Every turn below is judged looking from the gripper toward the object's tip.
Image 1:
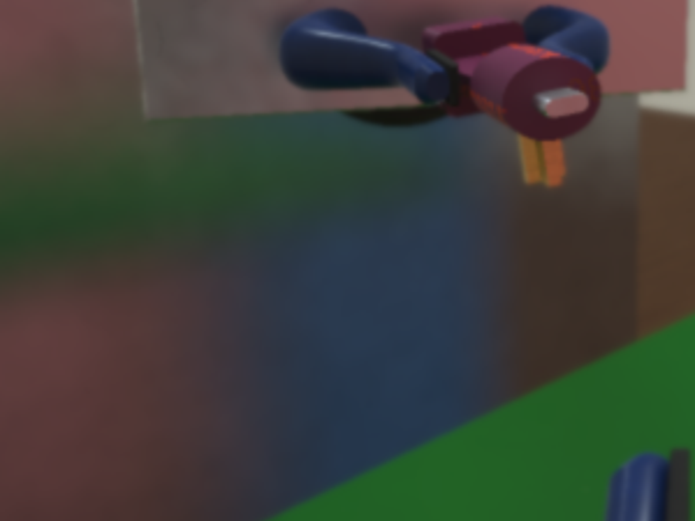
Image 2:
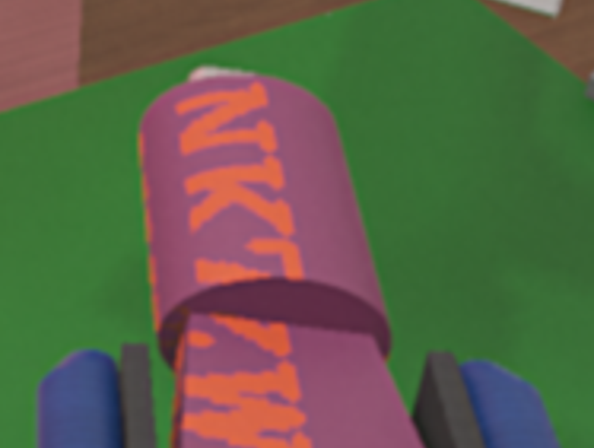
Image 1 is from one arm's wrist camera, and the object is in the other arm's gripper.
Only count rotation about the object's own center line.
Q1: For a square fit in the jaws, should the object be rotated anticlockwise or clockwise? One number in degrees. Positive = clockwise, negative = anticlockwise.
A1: -8
